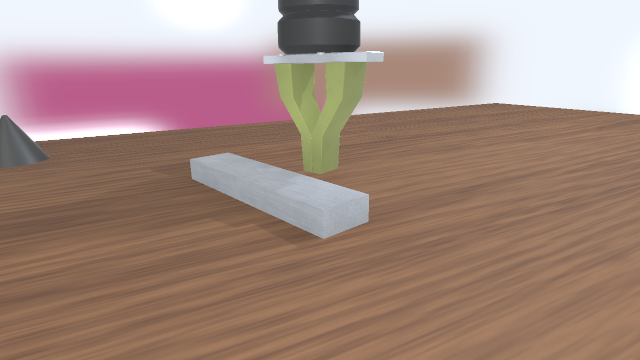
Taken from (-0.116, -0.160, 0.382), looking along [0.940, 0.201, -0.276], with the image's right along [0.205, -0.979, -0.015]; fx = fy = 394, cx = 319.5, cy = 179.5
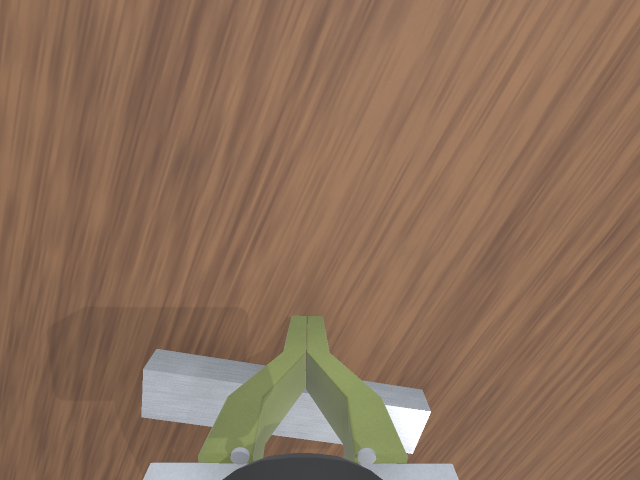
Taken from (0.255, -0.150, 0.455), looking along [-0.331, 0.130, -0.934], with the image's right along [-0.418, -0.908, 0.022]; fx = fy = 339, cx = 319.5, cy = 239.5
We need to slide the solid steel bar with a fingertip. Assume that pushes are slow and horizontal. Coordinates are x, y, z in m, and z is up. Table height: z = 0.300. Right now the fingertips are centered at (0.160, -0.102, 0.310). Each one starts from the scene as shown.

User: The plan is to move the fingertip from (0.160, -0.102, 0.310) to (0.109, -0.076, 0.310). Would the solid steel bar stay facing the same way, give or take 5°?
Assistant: No

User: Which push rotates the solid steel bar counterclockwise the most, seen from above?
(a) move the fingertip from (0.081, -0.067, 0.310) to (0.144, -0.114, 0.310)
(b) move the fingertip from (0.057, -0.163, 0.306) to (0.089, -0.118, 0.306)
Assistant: (a)

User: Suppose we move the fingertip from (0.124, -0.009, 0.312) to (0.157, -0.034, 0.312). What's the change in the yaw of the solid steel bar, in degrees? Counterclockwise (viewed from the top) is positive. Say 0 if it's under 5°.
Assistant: -22

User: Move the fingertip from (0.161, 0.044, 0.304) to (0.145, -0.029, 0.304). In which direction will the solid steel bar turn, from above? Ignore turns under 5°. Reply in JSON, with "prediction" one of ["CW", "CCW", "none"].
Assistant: {"prediction": "CW"}

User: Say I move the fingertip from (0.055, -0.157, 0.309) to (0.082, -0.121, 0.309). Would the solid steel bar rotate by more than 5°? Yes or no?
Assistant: No

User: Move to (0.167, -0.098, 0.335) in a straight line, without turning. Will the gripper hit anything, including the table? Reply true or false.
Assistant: false

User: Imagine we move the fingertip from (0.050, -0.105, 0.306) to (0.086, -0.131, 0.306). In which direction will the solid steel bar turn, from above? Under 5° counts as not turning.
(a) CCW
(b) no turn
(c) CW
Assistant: a

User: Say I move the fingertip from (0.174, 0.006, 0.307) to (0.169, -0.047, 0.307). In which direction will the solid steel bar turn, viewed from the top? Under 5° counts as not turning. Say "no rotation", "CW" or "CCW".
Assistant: CW

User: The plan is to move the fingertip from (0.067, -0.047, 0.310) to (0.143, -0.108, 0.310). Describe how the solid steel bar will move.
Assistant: It slides, and turns counterclockwise by about 45° (seen from above).

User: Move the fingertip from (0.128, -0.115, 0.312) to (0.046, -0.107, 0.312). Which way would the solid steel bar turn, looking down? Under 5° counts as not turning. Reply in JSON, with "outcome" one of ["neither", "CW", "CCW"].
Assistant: {"outcome": "CW"}

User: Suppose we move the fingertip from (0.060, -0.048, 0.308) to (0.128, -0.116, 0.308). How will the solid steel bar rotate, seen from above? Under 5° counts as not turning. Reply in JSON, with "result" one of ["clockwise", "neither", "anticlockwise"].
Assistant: {"result": "anticlockwise"}

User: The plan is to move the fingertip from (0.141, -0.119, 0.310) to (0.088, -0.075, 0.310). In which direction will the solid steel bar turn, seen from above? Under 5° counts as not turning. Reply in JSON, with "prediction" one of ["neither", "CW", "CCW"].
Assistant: {"prediction": "CW"}
